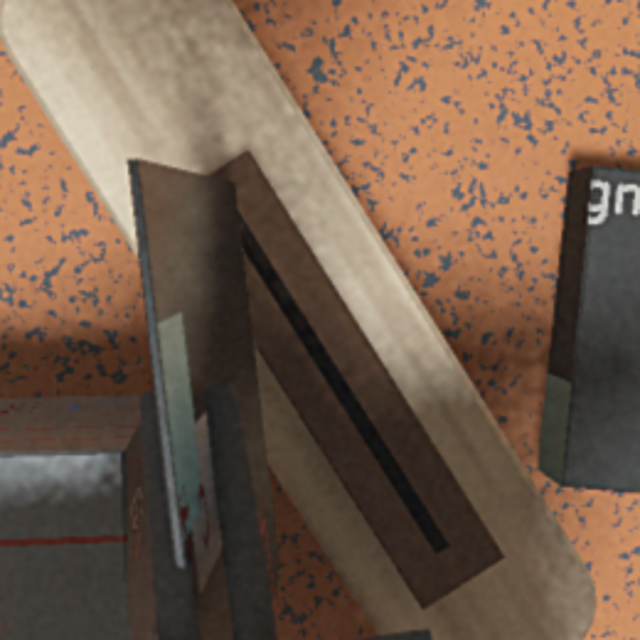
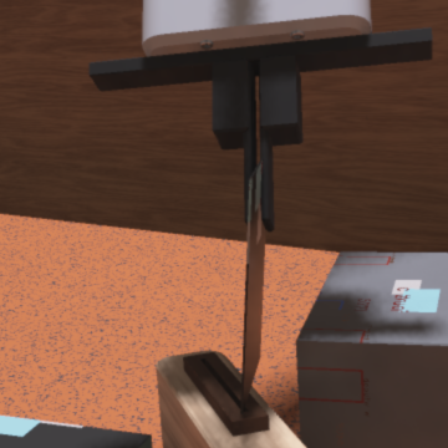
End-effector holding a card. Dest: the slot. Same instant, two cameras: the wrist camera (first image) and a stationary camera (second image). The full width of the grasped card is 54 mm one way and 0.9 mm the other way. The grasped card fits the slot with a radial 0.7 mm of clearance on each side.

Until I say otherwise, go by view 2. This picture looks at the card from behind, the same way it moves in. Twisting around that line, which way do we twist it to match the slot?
Counterclockwise.
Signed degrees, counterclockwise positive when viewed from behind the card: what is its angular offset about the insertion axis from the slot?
-26
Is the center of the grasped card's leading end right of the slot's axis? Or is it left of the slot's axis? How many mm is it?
right, 10.7 mm
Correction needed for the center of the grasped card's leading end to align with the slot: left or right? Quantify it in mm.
left, 10.7 mm
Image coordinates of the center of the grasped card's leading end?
(250, 384)
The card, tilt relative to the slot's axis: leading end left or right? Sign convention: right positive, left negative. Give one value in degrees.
-5
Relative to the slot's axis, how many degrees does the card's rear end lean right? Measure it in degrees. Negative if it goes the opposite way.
5
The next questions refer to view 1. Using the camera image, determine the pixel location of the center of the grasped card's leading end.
(254, 379)
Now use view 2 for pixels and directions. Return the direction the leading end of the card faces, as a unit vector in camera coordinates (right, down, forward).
[-0.01, 0.96, 0.27]
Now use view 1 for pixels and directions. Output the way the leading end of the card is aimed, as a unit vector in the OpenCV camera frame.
[0.02, -0.04, 1.00]
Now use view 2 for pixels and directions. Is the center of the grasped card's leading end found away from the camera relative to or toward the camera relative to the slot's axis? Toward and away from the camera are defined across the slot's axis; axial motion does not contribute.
toward
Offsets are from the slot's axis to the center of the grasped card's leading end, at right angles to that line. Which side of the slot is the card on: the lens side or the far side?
the lens side
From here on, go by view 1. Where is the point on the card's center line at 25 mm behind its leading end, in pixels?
(238, 401)
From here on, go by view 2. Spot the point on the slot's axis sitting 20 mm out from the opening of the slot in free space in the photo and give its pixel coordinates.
(219, 334)
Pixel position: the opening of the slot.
(222, 383)
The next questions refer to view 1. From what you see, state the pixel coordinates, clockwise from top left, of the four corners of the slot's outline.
(221, 216), (236, 206), (450, 545), (435, 554)
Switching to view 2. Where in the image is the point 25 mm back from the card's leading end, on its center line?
(253, 322)
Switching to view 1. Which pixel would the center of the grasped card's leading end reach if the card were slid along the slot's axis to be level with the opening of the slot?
(254, 379)
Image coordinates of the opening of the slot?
(336, 382)
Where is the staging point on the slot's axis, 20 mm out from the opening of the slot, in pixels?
(347, 396)
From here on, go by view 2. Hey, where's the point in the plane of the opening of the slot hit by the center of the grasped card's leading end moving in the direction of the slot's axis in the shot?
(251, 385)
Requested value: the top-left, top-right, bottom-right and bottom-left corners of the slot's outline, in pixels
(199, 359), (205, 358), (248, 410), (242, 411)
